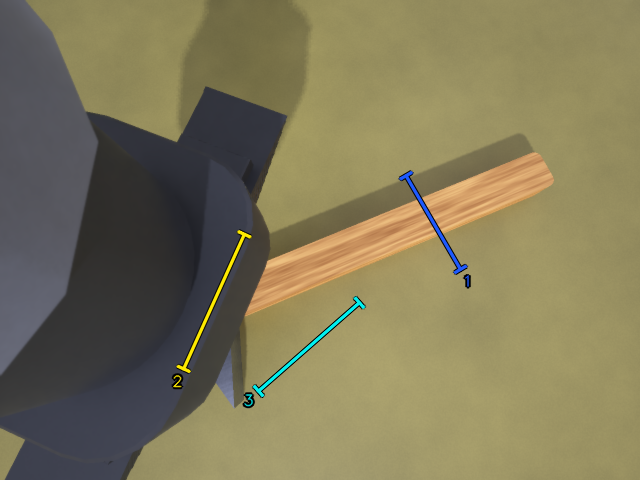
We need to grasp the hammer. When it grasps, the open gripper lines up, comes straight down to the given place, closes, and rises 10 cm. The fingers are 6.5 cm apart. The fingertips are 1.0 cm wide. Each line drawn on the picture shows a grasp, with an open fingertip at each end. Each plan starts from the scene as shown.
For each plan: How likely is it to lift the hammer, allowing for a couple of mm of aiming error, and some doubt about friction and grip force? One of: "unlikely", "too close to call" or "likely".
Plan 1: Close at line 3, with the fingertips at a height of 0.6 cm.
unlikely
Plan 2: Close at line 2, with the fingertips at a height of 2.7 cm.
unlikely
